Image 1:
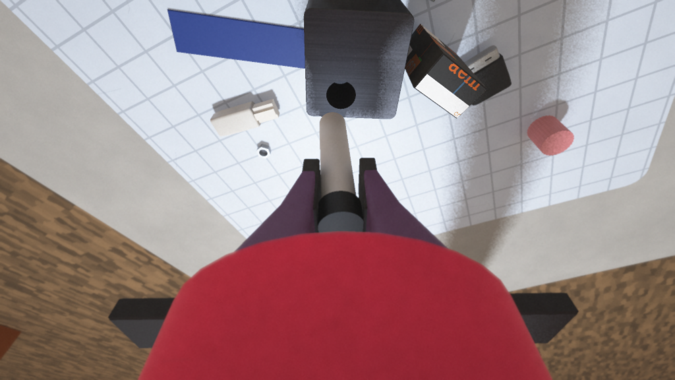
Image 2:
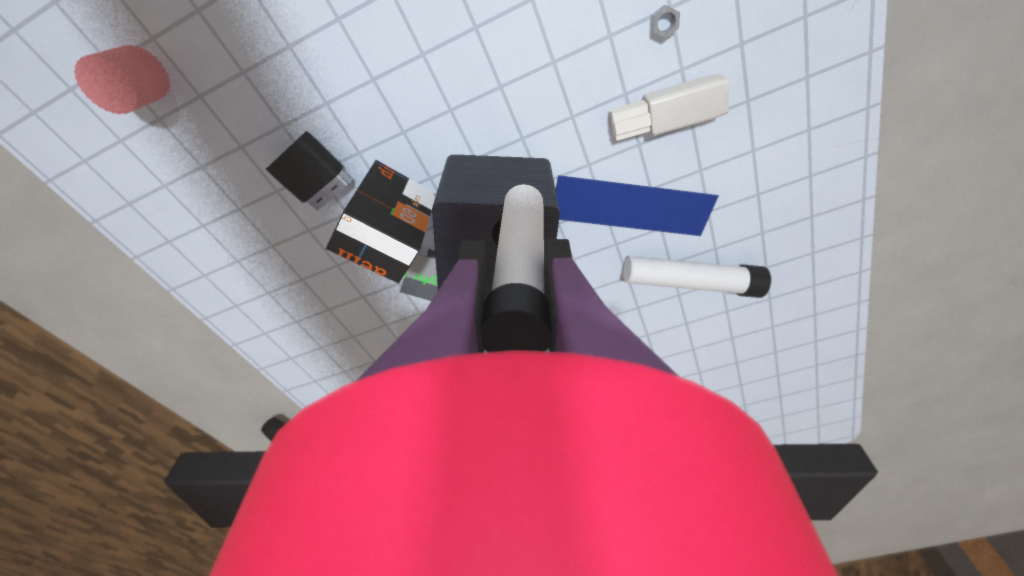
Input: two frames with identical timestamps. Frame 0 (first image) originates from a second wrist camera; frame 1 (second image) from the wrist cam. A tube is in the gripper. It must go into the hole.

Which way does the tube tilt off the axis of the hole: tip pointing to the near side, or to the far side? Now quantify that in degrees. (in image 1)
1° to the near side

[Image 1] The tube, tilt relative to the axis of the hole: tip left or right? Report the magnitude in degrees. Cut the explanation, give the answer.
3° left

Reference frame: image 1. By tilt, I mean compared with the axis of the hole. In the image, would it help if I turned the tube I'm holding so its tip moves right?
Yes

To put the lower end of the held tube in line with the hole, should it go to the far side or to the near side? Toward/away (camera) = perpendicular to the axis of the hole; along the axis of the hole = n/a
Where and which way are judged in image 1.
near side

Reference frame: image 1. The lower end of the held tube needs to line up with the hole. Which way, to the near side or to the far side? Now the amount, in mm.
15.3 mm to the near side
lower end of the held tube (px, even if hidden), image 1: (332, 123)
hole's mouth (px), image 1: (341, 95)
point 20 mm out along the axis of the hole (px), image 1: (341, 114)
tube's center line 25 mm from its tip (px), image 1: (334, 149)
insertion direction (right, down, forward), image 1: [-0.01, -0.68, 0.73]
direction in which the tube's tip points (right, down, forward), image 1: [-0.06, -0.69, 0.73]
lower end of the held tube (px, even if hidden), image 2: (523, 201)
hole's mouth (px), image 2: (511, 234)
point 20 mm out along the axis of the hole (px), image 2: (511, 262)
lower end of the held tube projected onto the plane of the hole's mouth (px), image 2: (523, 199)
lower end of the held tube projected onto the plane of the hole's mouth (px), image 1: (332, 121)
